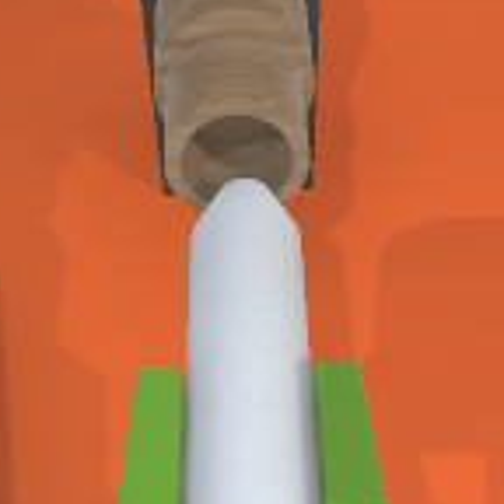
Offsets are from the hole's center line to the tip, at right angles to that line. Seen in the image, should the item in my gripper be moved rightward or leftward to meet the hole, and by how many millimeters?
Leftward, 0.9 mm
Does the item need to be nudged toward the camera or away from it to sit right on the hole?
Toward it
